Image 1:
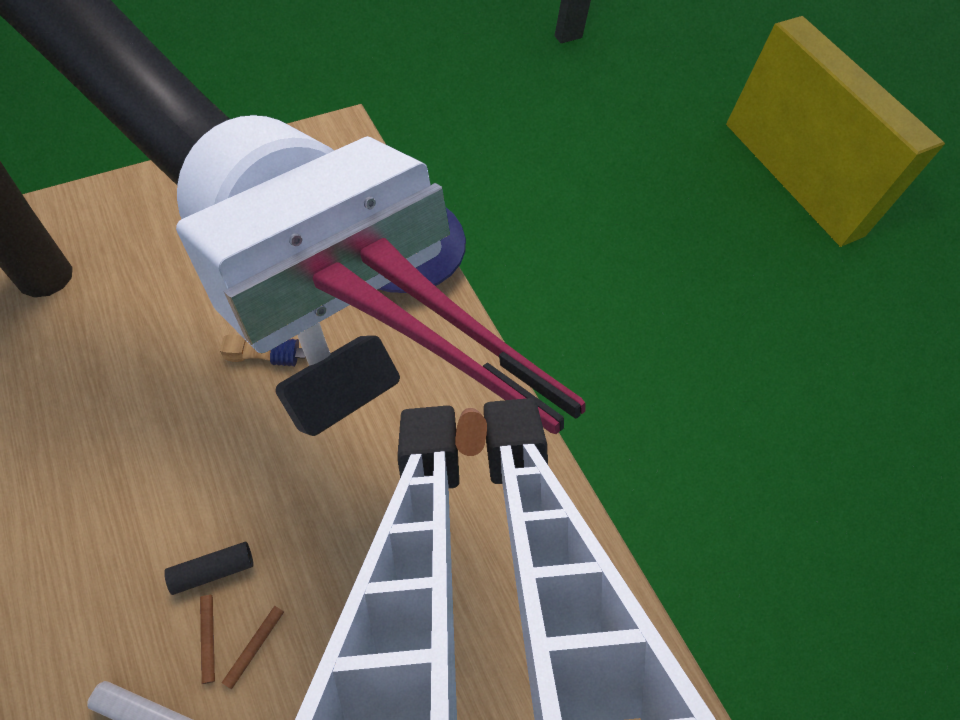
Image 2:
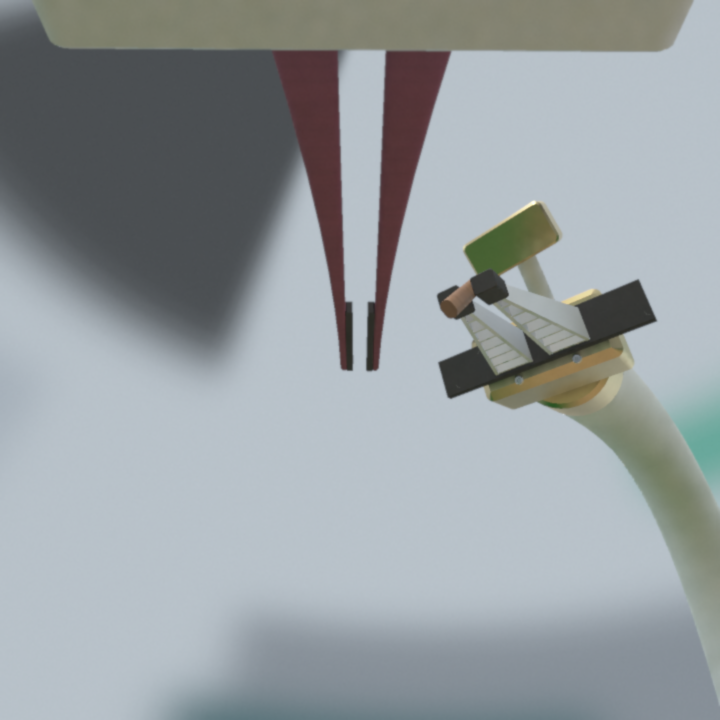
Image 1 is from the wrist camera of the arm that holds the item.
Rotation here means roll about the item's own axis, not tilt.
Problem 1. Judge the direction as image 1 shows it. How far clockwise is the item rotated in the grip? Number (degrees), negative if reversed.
12
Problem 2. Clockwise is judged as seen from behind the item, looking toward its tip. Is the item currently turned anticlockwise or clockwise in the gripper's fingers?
clockwise
